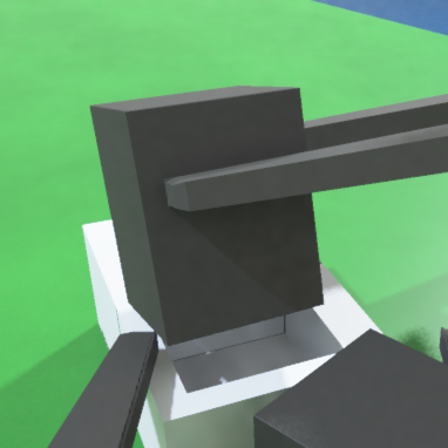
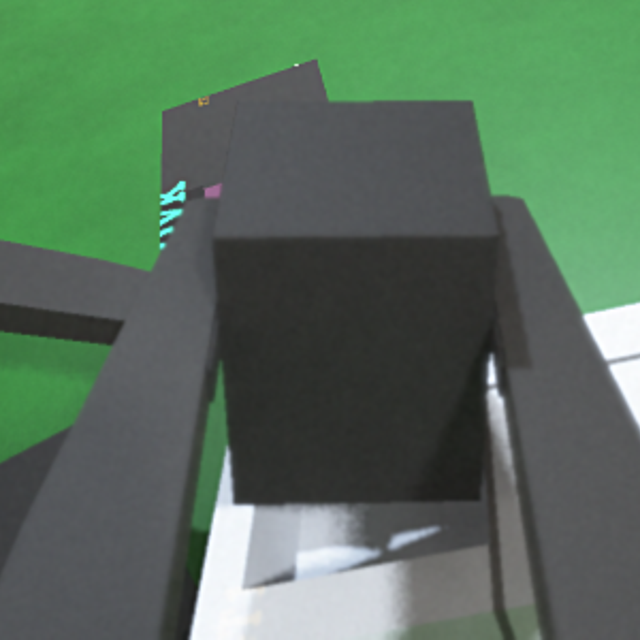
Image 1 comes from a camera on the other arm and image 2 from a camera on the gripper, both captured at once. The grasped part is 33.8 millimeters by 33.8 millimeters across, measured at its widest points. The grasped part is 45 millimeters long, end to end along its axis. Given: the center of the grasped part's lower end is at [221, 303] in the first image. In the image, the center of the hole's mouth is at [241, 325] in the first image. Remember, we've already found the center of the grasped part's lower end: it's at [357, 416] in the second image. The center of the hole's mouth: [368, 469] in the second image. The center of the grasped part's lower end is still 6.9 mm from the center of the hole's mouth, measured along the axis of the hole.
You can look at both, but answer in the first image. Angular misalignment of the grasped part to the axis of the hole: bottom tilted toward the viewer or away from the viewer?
Toward

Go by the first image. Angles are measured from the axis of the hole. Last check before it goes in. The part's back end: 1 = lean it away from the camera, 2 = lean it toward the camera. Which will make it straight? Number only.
2

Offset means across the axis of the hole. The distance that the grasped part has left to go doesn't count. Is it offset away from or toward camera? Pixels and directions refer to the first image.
Toward

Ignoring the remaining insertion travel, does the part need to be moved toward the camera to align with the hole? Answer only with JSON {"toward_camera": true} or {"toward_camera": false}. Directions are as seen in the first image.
{"toward_camera": false}
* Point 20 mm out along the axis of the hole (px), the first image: [237, 248]
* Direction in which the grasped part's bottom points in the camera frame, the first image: [0.10, 0.95, 0.30]
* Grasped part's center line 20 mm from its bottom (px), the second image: [356, 310]
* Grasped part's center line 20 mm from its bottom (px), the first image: [207, 215]
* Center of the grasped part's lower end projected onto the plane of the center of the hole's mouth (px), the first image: [223, 329]
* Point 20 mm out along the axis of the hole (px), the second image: [327, 371]
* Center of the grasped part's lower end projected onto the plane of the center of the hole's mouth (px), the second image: [370, 448]

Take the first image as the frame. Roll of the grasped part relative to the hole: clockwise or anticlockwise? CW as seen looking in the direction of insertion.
Anticlockwise

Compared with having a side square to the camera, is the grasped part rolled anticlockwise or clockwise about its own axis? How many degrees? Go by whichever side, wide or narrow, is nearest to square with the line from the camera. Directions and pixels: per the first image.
17 deg anticlockwise

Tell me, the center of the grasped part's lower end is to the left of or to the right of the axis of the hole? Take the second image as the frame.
Right

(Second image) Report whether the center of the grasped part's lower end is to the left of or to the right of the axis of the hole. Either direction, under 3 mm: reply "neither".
neither
